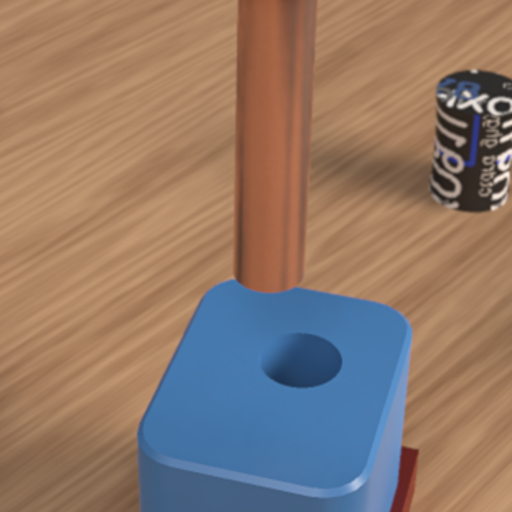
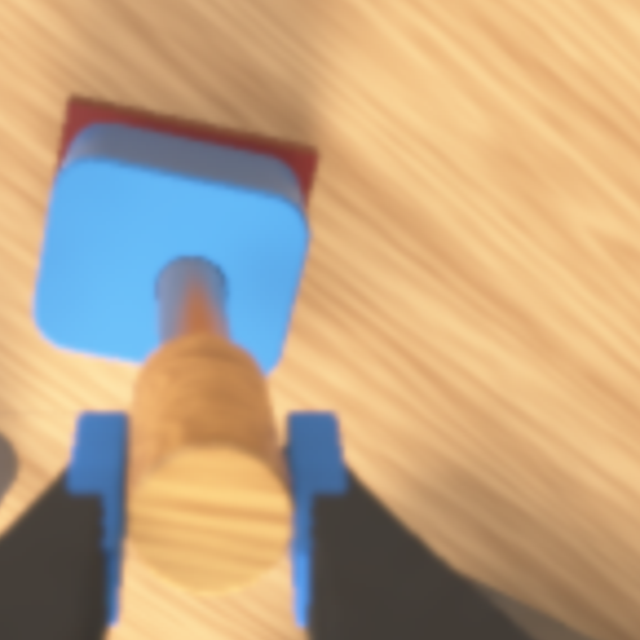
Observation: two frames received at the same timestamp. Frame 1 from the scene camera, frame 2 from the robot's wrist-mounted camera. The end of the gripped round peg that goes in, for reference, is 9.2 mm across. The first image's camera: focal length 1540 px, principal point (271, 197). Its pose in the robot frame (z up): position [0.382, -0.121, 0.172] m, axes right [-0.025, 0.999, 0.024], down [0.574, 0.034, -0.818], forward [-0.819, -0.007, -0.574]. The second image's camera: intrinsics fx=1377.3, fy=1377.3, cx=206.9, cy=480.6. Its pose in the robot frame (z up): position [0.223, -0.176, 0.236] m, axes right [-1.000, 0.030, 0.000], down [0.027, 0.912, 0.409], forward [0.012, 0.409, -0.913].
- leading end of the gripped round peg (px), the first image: (268, 271)
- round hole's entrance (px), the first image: (300, 359)
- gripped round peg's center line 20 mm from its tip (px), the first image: (273, 135)
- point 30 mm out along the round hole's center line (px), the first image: (309, 172)
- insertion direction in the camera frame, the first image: [-0.02, 0.82, 0.57]
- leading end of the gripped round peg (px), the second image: (190, 289)
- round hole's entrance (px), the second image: (191, 291)
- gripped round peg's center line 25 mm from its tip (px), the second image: (195, 347)
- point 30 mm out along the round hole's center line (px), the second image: (188, 357)
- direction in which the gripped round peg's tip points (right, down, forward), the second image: [-0.04, -0.41, 0.91]
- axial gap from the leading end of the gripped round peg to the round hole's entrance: 14 mm
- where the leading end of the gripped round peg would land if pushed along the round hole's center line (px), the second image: (191, 261)
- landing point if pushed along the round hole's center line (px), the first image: (266, 357)

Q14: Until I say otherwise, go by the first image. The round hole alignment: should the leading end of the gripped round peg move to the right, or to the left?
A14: right

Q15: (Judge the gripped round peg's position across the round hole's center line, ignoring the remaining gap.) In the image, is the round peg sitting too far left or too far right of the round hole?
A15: Left

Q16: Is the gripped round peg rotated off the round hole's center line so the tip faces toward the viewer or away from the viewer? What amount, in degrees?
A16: 2.2° toward

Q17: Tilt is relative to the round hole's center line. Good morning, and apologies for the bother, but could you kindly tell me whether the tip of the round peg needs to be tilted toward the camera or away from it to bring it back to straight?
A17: Away

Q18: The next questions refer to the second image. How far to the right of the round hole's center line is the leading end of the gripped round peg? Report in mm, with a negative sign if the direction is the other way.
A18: 0
